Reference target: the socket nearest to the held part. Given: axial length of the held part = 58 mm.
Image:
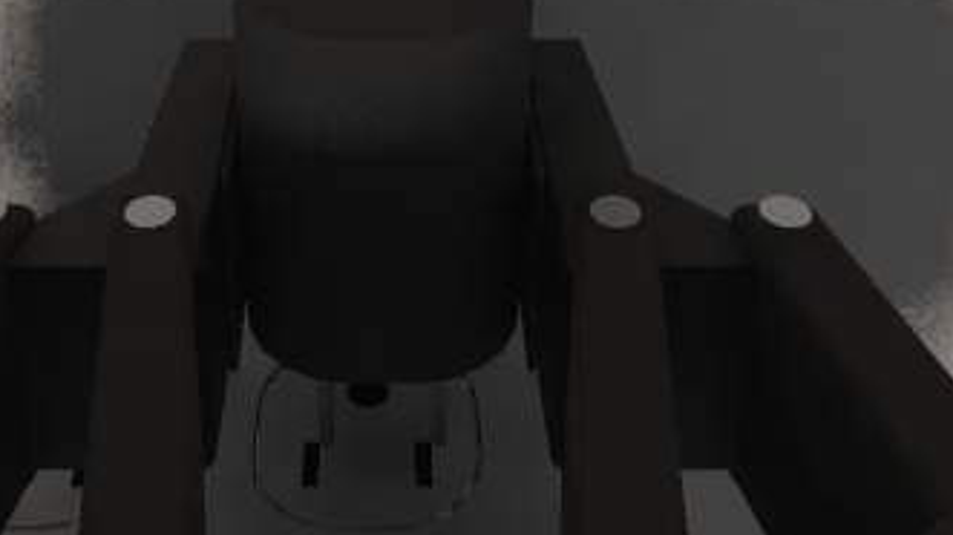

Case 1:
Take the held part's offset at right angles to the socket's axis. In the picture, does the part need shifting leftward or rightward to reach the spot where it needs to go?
It needs shifting leftward.
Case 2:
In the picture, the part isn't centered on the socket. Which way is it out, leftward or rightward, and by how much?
Rightward, 2 mm
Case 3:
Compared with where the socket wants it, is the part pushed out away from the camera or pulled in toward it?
Pushed out
